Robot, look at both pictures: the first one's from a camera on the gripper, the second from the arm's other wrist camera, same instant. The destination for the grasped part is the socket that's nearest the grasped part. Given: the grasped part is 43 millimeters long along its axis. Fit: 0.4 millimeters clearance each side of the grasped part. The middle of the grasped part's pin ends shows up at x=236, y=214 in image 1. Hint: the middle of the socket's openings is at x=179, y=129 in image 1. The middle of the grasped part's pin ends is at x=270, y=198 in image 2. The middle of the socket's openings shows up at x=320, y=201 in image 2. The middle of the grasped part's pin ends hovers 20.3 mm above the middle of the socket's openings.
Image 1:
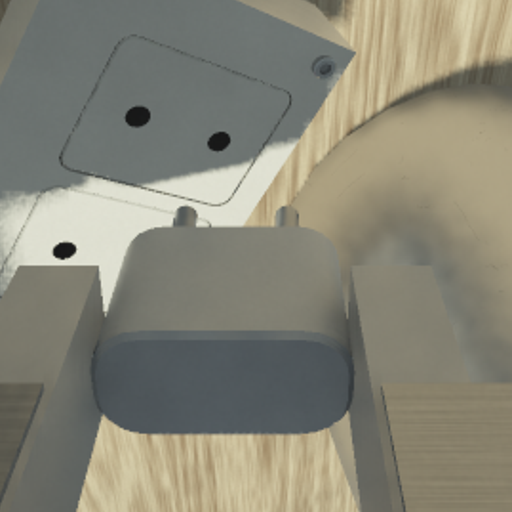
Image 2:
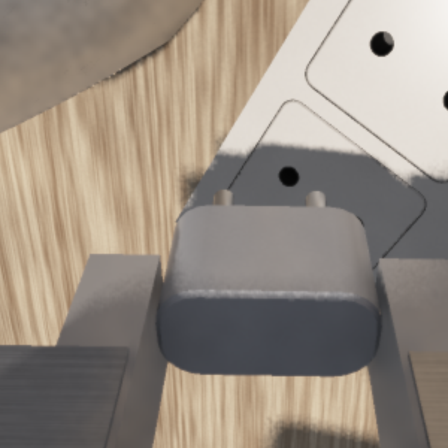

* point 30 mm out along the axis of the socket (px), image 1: x=217, y=228
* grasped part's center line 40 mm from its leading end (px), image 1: x=223, y=374
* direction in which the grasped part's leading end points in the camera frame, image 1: [0.00, -0.40, 0.92]
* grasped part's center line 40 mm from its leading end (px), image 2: x=268, y=328
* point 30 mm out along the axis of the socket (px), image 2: x=282, y=251
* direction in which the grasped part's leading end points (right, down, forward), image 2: [0.01, -0.62, 0.78]
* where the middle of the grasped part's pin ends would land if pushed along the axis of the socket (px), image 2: x=297, y=169
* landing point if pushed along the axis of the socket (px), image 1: x=210, y=151
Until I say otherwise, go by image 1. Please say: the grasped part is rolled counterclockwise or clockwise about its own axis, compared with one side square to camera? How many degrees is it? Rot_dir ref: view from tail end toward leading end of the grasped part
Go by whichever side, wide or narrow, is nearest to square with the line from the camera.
counterclockwise, 5°
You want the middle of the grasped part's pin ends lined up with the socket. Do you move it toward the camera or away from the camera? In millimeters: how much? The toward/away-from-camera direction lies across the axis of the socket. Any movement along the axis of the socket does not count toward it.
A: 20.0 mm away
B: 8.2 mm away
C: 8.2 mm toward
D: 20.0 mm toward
C
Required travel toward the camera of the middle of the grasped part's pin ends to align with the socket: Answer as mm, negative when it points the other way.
8.2
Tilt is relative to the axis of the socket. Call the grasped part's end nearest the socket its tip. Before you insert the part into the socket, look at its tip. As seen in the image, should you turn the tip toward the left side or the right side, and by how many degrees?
The left side, 15 degrees
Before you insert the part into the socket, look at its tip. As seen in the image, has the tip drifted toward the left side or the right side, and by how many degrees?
The right side, 15 degrees
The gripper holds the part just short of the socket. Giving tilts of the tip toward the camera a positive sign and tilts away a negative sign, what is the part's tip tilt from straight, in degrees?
-15°
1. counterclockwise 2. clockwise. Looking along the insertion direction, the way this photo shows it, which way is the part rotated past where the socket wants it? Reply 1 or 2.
1
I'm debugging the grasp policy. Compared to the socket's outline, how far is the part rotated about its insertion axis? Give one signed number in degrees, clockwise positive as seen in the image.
-30°
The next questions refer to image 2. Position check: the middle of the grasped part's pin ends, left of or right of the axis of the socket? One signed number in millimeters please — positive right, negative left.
-5.9
